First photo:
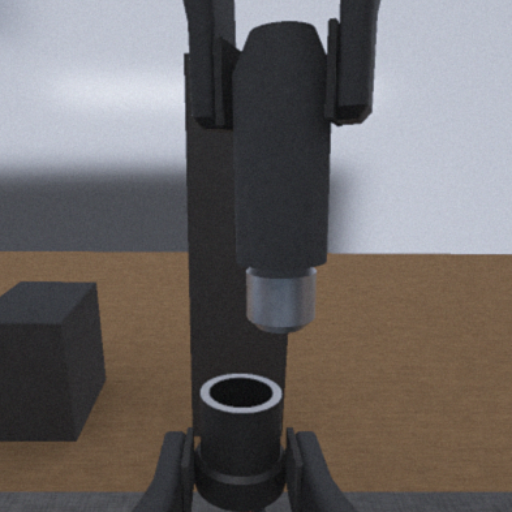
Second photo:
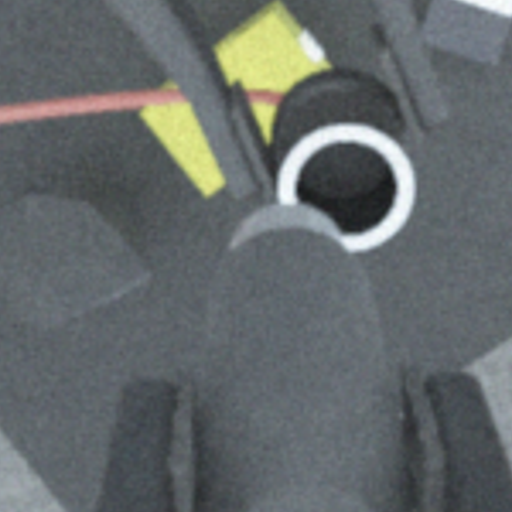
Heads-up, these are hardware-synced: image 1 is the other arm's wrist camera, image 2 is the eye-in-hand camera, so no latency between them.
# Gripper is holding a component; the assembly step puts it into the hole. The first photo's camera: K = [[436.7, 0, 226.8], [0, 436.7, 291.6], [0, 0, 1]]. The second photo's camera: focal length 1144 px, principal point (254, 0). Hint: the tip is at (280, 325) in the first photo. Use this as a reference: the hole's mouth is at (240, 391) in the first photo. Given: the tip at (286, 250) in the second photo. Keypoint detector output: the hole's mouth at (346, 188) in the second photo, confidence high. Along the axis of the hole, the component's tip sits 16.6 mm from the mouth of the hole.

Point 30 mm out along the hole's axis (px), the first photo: (242, 261)
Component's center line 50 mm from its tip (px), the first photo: (281, 66)

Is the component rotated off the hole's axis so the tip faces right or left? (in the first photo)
Right

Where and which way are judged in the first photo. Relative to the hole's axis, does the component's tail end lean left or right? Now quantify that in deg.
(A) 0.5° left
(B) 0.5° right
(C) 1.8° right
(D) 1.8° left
D

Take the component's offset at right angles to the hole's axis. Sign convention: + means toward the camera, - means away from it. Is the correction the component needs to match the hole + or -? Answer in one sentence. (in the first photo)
The correction is -.
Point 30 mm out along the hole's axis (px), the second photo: (361, 291)
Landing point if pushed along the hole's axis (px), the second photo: (286, 197)
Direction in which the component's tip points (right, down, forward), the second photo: [0.00, -0.21, 0.98]
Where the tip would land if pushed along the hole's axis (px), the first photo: (278, 395)
